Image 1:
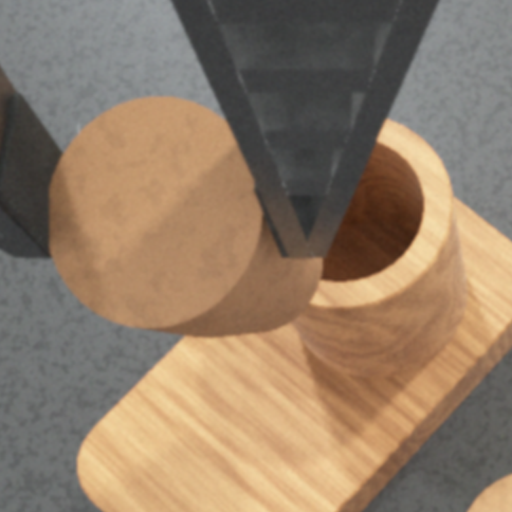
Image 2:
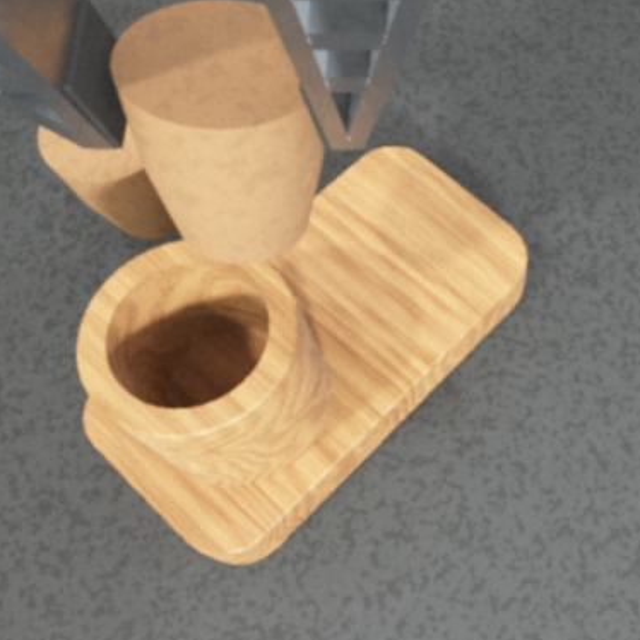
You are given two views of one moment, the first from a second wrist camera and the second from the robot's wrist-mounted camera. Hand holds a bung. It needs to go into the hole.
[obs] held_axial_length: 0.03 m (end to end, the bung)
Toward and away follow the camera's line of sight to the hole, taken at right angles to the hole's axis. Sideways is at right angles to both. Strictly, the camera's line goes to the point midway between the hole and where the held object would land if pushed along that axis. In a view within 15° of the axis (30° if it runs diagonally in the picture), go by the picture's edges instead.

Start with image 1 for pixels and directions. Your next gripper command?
Tilt the bung's top 12° to the right and 8° further from the camera, pivoting on its bottom. Move the bung 16.0 mm to the right and 9.0 mm further from the camera. Then push it straight in.

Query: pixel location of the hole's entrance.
(344, 208)

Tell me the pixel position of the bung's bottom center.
(257, 265)

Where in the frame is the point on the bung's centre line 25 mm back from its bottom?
(172, 222)

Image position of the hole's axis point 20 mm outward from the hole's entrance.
(317, 139)

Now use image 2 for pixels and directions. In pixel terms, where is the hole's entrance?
(188, 332)

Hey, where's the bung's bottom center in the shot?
(244, 215)

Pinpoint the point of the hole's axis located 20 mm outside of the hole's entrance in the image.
(144, 278)

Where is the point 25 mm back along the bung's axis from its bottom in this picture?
(226, 89)

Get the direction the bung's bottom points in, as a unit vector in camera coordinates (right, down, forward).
[-0.16, 0.60, 0.79]

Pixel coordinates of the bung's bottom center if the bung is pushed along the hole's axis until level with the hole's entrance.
(261, 250)

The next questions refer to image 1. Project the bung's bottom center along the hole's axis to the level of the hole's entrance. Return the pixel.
(278, 296)
